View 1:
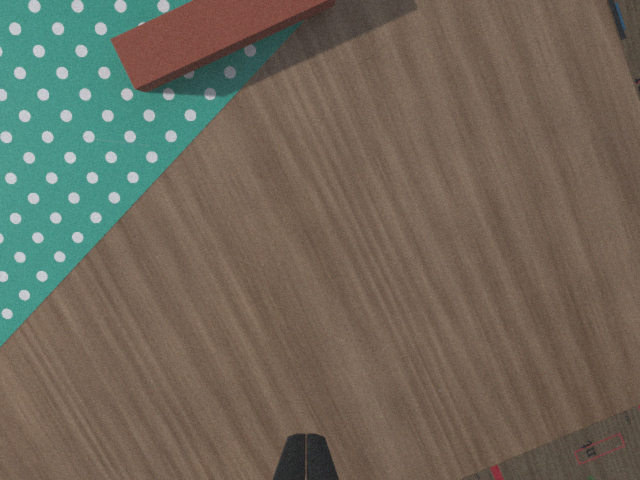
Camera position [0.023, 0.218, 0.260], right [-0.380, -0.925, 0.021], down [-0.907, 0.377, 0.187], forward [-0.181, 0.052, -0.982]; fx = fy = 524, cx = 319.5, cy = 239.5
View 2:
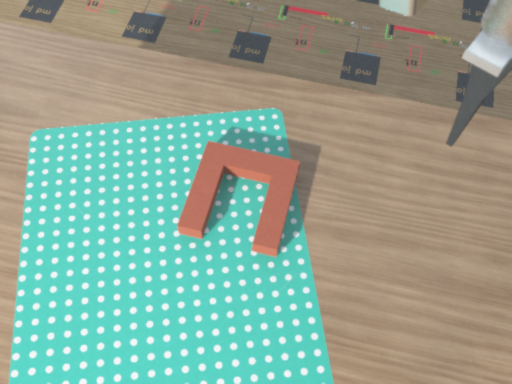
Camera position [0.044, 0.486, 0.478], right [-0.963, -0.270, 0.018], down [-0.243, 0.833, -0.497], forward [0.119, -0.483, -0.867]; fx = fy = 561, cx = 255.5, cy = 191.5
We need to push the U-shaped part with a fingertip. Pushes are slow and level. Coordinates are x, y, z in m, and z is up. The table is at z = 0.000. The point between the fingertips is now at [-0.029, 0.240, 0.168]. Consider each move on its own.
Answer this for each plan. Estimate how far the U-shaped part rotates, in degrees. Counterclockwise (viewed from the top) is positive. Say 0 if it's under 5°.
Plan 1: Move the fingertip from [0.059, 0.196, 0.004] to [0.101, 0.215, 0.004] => 0
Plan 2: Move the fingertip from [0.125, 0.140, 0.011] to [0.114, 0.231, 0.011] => -11
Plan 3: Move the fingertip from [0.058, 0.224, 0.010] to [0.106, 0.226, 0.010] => 0
